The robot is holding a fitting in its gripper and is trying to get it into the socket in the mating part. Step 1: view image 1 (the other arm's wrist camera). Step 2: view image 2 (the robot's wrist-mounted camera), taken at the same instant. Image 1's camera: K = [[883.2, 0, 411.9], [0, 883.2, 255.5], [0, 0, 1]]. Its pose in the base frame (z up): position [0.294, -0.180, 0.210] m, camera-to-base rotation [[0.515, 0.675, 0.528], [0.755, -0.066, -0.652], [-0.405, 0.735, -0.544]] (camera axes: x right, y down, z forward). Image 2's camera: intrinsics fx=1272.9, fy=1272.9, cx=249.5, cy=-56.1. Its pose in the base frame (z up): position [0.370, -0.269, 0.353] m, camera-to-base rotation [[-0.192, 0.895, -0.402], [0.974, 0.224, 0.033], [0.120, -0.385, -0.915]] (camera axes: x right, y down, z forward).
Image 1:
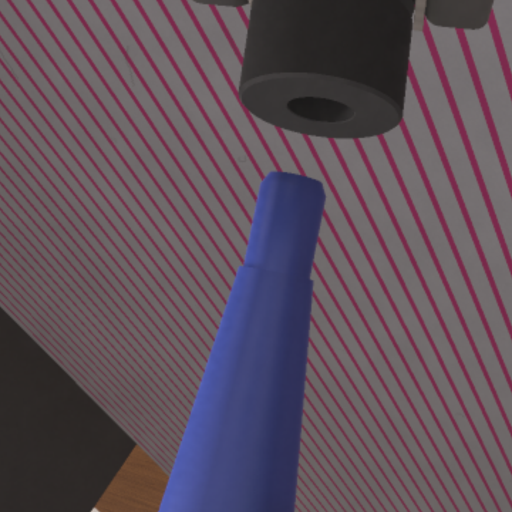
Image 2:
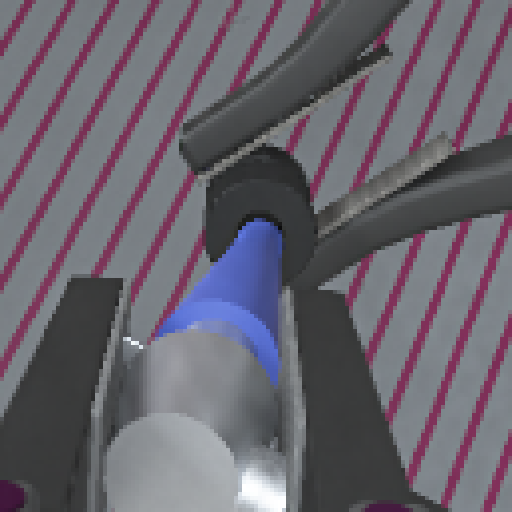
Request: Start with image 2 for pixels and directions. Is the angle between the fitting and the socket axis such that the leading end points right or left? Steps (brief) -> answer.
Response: Leading end at [261, 240]
50 mm back along its center line: [206, 385]
If it were straight, that would be at [269, 387]
The difference has a component of 63.0 px left
At about 8.71 px/mm, that's 63.0 / 8.71 = 7.2 mm
Its back end leans asin(7.2 / 50) = 8° that way, so its leading end points right
Answer: right

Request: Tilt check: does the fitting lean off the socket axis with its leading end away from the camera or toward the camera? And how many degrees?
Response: 0°

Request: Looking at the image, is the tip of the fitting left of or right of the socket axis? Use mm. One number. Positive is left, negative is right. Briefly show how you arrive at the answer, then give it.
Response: Leading end at [261, 240], socket at [260, 234]
Gap along the axis ≈ 8.4 mm
Pushed straight in, it lands at [260, 222]
Its miss has a component of 0.8 px right
Scale that way ≈ 6.24 px/mm
Offset = 0.8 / 6.24 = 0.1 mm
Answer: -0.1

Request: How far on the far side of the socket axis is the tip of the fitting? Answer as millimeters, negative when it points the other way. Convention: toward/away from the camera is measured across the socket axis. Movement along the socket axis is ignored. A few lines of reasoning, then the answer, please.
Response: Image 2: leading end at [261, 240], socket at [260, 234]
Image 1: leading end at [295, 178], socket at [320, 110]
Let g be the gap along the axis, d the offset away from image 2's camera, and s the offset to the right in image 2
s ≈ 0.1 mm
In image 2 it looks 0.9 mm out along the axis: 0.33 g + 0.95 d = 0.9
In image 1 it looks 7.5 mm out along the axis: 0.93 g + 0.15 d - 0.32 s = 7.5
Solving: g = 8.4 mm, d = -2.0 mm
Answer: -2.0
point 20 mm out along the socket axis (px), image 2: [262, 280]
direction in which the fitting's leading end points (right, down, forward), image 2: [0.14, -0.11, 0.99]
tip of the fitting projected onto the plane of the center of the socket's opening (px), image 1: [305, 105]
